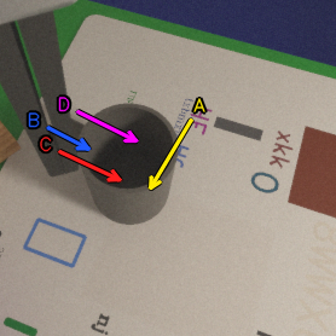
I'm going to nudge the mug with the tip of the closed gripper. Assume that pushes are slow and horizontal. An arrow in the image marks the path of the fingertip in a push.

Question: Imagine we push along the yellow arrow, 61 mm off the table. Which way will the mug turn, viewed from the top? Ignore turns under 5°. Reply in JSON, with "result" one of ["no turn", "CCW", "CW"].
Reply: {"result": "CW"}
